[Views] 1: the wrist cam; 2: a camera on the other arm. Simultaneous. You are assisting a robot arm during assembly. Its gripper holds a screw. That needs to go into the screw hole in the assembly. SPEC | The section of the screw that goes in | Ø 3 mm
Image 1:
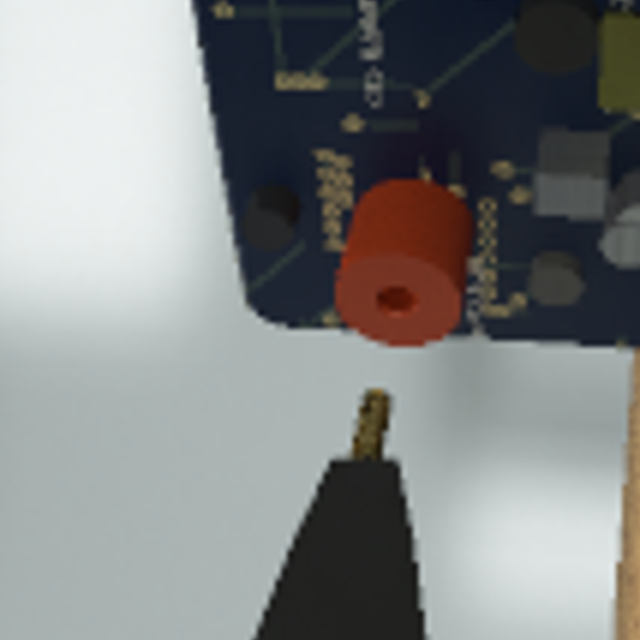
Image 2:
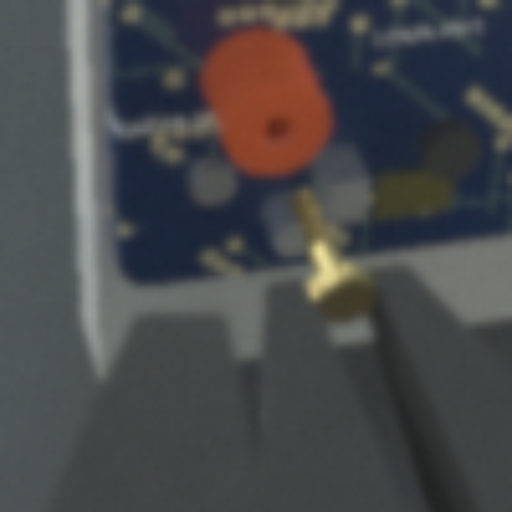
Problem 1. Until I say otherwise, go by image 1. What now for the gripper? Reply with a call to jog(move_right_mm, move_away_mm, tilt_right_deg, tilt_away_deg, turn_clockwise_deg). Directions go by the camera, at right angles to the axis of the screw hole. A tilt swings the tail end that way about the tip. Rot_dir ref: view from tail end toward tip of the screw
jog(-0.1, -0.5, 0, 0, 0)
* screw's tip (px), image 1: [377, 398]
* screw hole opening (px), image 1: [397, 302]
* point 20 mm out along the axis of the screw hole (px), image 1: [365, 456]
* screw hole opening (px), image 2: [278, 131]
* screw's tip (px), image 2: [302, 199]
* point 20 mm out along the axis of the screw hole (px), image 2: [324, 241]
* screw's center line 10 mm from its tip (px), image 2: [326, 256]
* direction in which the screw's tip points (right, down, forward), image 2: [-0.29, -0.71, 0.65]
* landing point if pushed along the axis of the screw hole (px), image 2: [274, 132]
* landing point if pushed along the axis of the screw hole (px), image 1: [397, 305]
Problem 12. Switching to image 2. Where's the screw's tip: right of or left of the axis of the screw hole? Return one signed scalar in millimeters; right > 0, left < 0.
-0.4
